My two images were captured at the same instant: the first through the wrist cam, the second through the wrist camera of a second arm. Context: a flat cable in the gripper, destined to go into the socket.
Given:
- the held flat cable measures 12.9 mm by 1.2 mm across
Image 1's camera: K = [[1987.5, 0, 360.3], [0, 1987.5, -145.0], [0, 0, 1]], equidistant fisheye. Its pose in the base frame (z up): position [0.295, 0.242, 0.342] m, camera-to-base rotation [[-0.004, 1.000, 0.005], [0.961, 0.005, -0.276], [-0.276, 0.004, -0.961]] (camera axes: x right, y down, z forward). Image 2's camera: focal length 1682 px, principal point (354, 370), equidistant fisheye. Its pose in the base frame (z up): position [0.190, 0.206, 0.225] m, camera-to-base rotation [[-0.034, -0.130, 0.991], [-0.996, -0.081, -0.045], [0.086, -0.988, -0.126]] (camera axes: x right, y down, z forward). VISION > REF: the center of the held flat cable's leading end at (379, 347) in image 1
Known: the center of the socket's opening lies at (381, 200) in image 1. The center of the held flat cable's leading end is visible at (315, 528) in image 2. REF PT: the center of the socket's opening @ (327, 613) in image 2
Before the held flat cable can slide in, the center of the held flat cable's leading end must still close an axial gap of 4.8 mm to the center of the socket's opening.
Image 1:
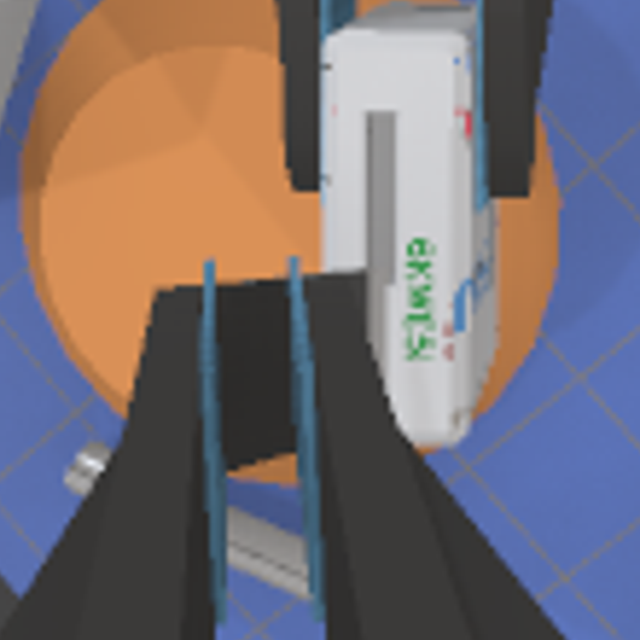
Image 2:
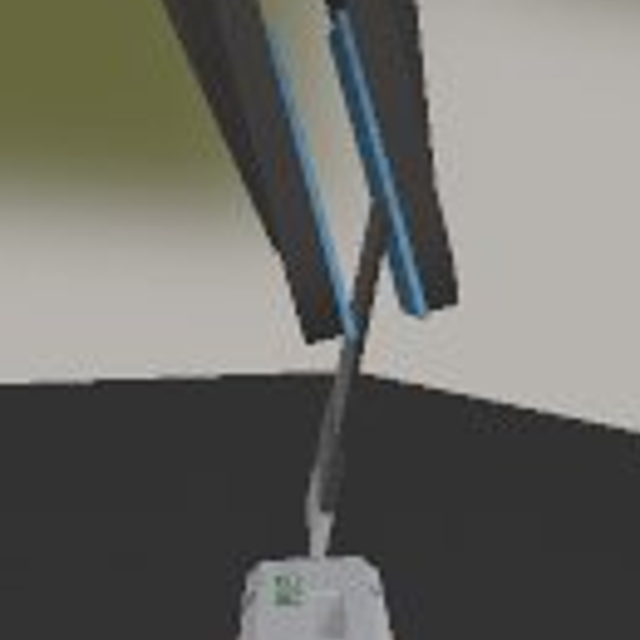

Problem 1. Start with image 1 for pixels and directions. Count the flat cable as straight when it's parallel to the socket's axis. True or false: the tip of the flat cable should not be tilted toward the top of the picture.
False

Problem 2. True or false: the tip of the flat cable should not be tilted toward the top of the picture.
False

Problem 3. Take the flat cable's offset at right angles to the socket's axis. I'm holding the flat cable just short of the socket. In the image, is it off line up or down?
down

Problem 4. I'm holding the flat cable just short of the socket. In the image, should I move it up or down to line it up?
up

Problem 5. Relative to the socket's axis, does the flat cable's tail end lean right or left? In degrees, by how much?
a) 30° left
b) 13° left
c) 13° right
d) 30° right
b

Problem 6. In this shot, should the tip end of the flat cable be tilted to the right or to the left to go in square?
It should be tilted to the left.

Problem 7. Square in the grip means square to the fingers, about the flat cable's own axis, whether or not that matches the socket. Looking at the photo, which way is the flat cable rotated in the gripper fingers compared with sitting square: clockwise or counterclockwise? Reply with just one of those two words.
clockwise

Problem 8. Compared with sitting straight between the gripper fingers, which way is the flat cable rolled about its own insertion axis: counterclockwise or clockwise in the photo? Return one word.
clockwise

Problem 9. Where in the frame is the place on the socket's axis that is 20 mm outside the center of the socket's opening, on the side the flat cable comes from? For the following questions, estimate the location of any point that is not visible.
(340, 252)

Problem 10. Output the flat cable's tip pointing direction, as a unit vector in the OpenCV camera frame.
[0.37, 0.16, 0.92]

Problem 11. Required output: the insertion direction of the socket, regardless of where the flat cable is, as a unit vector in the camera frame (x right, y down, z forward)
[0.15, -0.02, 0.99]

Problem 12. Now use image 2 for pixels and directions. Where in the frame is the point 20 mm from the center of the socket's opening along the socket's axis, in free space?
(316, 371)

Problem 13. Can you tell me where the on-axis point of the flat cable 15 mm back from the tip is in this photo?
(348, 368)

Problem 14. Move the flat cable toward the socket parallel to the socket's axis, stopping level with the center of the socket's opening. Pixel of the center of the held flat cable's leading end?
(317, 581)

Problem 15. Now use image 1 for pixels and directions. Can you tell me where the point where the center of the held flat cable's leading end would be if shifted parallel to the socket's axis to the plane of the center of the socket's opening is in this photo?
(388, 332)

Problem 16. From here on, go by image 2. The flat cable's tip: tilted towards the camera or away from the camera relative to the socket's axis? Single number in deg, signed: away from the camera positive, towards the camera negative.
10

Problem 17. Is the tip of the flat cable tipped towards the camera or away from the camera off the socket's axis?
away
